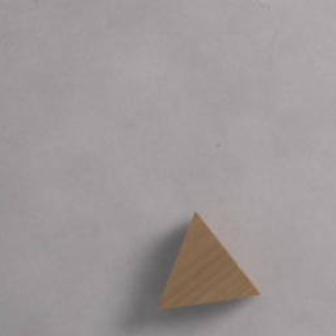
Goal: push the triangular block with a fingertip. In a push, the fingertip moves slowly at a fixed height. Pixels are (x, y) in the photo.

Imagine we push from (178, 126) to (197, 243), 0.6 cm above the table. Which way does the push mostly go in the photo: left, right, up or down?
down

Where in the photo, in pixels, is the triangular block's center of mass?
(205, 272)

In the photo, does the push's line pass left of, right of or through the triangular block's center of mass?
Through it

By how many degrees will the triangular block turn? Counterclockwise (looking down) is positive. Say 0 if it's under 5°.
0
